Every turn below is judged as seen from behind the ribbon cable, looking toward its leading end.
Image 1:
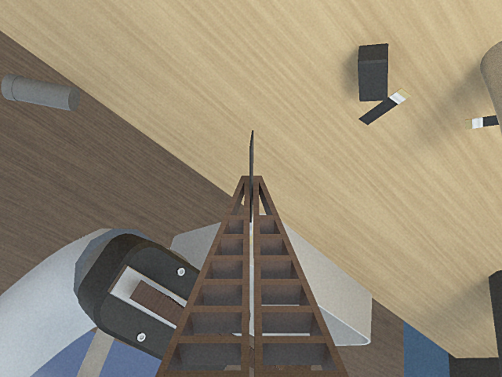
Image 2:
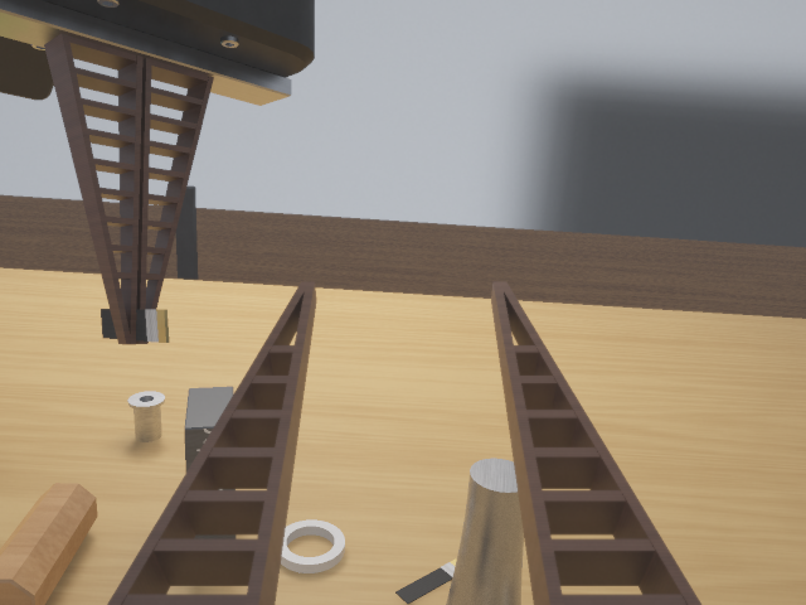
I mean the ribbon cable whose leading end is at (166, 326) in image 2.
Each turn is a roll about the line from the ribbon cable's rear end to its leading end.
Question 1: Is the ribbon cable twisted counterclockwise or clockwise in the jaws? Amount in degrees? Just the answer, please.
4.5° clockwise

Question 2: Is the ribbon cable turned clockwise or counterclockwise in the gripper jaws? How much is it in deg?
4.5° clockwise
